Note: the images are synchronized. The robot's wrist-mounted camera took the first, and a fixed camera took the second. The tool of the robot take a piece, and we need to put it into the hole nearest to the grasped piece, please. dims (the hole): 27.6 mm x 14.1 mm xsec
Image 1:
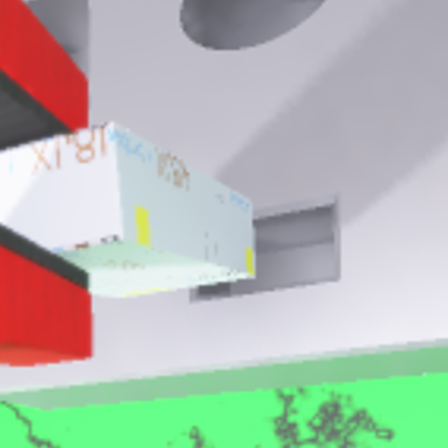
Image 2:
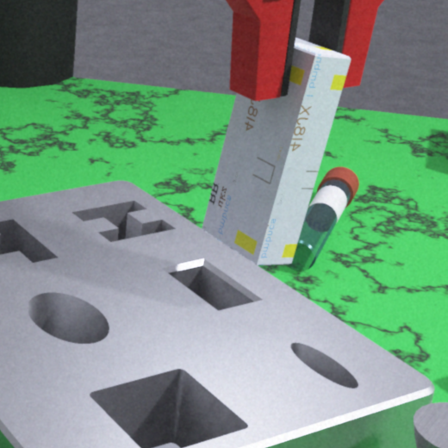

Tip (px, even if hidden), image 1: x=183, y=251
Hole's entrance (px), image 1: x=260, y=250
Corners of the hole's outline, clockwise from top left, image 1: x=193, y=228, x=331, y=201, x=333, y=274, x=195, y=295
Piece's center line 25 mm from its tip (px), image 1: x=132, y=236
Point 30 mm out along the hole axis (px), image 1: x=213, y=202
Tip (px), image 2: x=245, y=247
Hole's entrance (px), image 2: x=210, y=283
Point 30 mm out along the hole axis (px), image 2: x=221, y=196
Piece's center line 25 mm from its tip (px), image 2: x=266, y=169
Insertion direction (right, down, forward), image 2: [-0.03, 0.91, 0.42]
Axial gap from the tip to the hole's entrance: 16.9 mm
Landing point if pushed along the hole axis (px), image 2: x=238, y=295
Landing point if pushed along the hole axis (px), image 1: x=211, y=273
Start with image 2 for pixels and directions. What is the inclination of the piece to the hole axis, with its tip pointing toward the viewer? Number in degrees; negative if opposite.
7
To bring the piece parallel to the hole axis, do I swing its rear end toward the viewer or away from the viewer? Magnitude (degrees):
7° toward
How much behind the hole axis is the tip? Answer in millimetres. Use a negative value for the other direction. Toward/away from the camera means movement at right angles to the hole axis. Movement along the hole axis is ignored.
-5.8
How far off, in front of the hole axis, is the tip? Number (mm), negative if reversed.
5.8
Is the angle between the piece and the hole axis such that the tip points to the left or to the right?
Left
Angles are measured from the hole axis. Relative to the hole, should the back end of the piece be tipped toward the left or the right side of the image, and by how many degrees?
Toward the left side, 7 degrees
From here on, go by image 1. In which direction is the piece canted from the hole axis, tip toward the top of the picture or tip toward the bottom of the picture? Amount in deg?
10° up
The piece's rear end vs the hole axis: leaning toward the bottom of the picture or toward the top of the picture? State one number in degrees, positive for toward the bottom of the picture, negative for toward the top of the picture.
10
